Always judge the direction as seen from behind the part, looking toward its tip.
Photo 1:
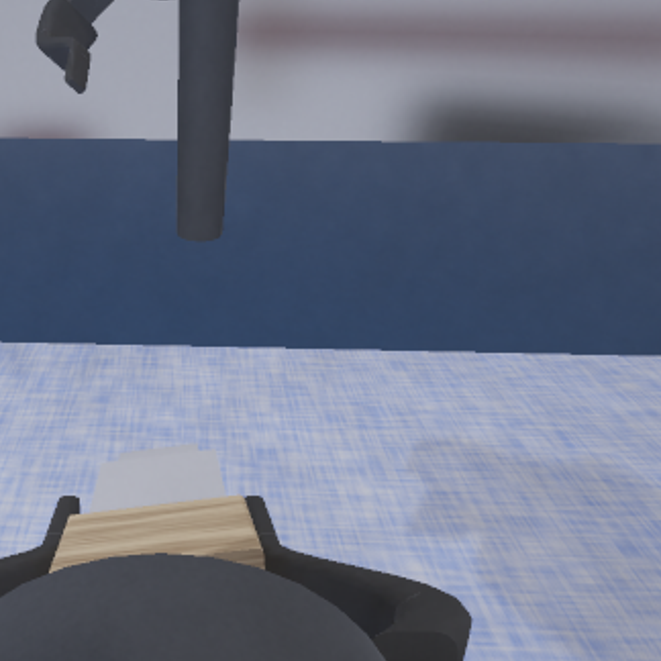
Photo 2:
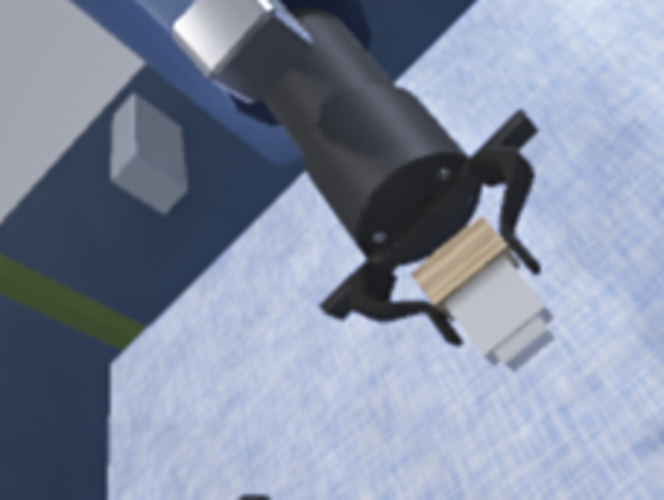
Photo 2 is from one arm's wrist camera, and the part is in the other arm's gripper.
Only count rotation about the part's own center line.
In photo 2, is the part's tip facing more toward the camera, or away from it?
toward

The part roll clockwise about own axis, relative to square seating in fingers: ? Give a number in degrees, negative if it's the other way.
-8
